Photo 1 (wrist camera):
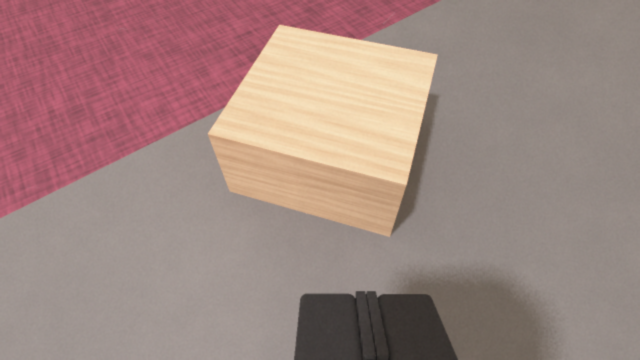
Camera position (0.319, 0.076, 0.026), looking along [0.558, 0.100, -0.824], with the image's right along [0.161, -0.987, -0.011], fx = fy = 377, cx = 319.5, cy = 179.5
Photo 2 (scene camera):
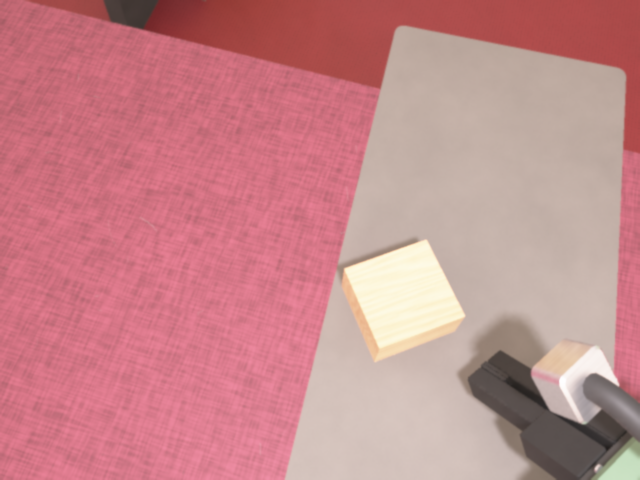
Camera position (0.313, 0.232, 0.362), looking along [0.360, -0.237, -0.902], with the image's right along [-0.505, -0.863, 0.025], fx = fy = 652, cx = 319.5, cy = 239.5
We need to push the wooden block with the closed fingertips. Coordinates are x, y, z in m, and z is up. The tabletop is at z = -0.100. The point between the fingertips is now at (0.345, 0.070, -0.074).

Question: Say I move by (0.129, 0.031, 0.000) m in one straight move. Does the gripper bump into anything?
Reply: Yes.

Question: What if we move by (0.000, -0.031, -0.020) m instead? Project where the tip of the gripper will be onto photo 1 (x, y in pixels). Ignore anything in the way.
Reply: (465, 358)
